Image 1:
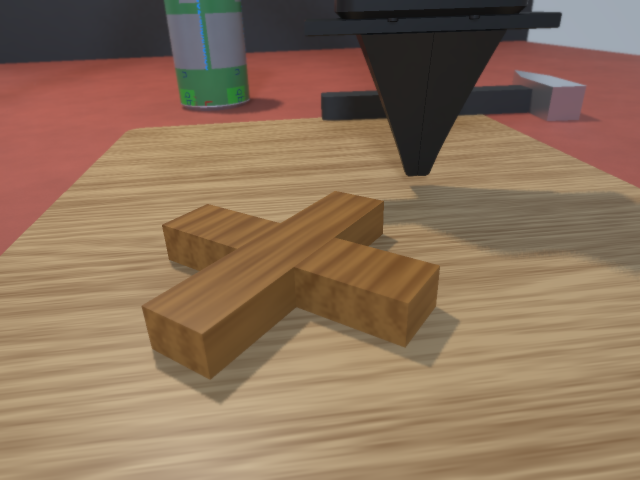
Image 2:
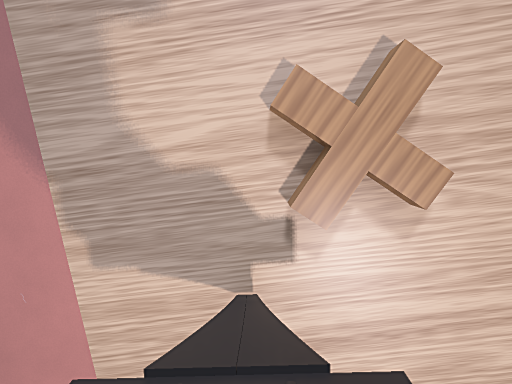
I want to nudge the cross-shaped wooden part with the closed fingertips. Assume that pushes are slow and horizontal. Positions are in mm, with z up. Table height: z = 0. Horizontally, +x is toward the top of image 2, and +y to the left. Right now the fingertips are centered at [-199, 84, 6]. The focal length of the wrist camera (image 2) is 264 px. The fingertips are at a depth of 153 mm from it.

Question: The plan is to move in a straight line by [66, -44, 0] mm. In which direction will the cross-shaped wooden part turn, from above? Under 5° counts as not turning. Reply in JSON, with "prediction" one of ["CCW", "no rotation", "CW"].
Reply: {"prediction": "no rotation"}

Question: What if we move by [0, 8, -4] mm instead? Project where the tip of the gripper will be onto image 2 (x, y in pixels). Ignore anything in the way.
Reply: [234, 293]
